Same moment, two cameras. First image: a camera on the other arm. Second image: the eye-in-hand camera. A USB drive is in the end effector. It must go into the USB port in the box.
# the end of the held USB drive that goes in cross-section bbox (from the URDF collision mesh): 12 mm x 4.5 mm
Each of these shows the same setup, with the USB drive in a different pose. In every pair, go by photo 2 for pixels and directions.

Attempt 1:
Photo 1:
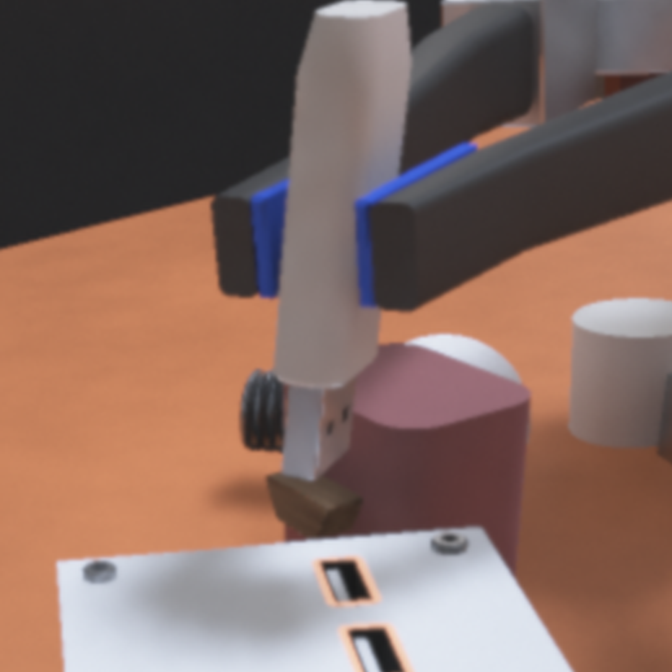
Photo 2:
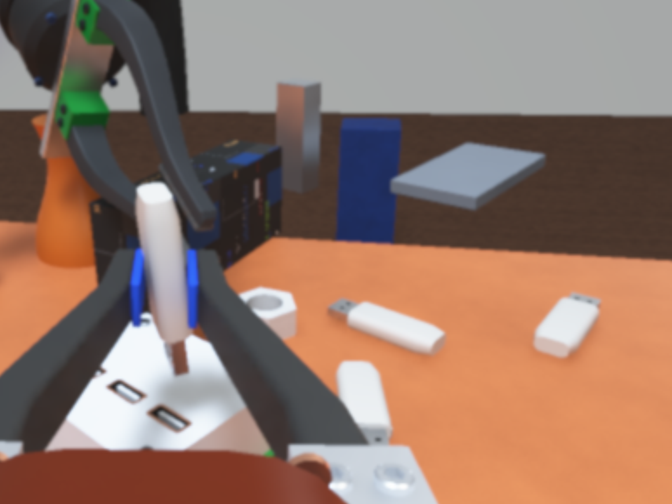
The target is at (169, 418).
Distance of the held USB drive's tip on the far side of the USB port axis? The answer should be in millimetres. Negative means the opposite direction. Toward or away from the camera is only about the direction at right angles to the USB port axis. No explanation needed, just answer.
+2.5
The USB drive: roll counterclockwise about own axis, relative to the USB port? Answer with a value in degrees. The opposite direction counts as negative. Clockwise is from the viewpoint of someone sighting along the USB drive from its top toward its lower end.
-30
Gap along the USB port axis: 16.5 mm

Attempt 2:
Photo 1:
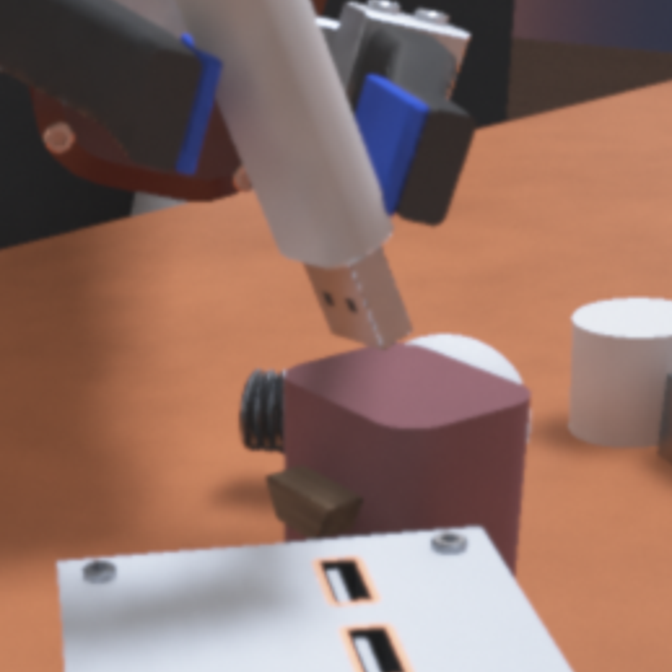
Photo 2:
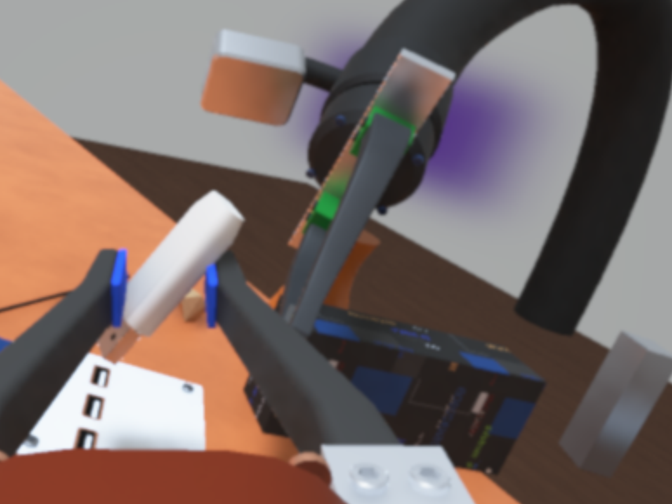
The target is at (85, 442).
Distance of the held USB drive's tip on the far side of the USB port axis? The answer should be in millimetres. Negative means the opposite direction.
-2.6
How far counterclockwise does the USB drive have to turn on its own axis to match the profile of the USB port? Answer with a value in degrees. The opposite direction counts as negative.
-21
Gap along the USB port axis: 31.3 mm

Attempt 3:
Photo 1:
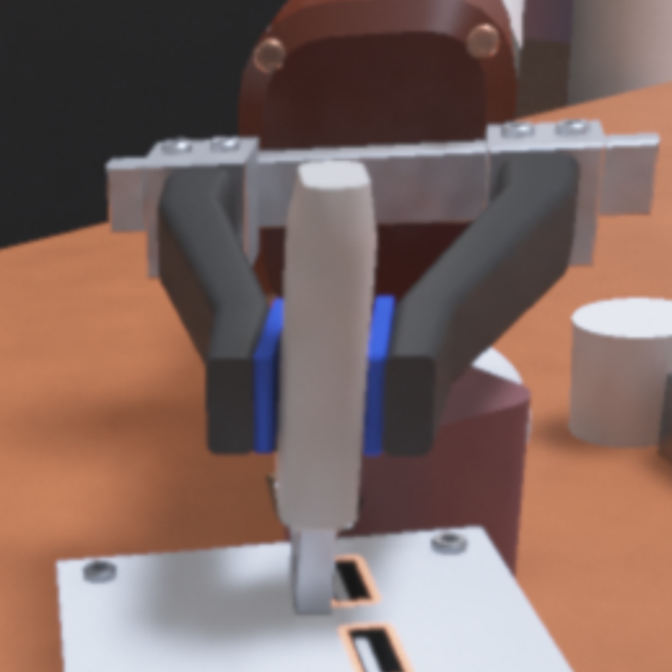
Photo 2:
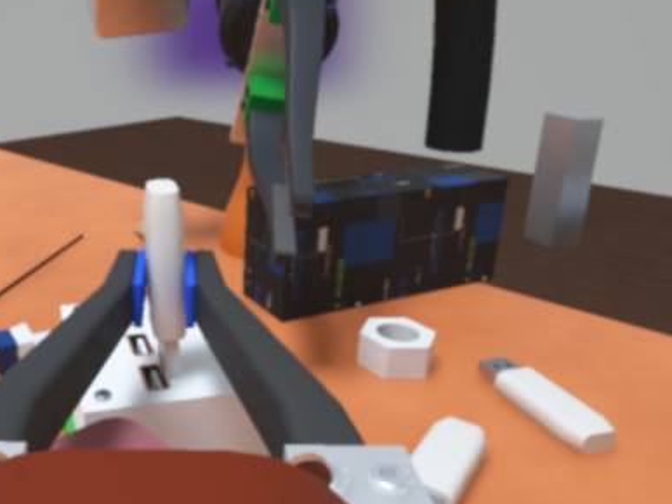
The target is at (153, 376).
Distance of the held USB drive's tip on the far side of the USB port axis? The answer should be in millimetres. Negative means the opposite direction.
+4.6
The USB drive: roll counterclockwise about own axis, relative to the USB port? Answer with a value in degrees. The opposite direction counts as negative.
-5
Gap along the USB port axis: 0.3 mm

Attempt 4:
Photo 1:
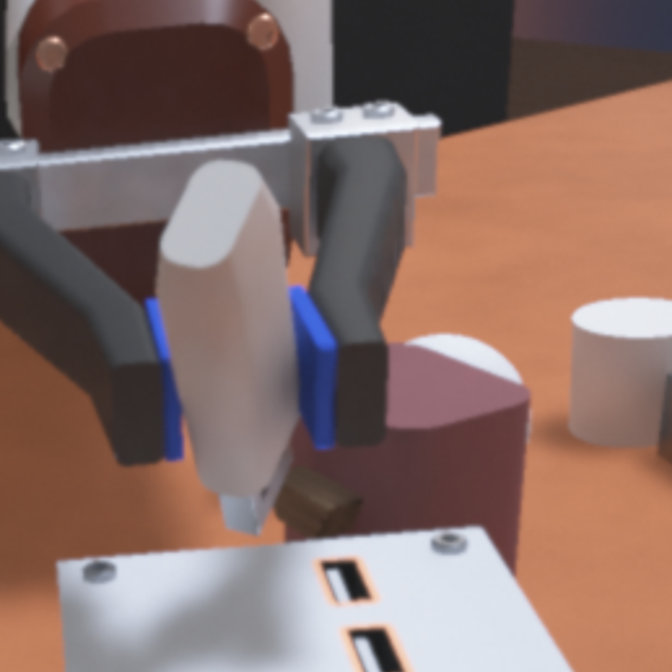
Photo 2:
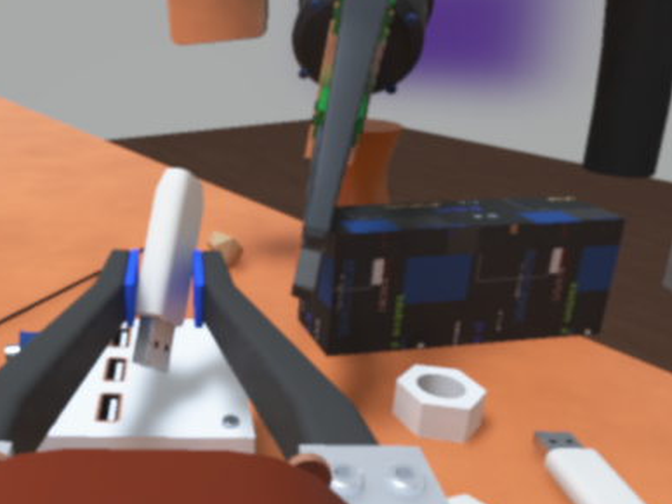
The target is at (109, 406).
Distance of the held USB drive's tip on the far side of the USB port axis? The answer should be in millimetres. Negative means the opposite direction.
-2.2
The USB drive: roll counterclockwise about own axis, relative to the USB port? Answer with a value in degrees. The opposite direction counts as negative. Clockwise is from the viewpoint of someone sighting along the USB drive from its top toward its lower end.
-31
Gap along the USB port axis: 12.4 mm
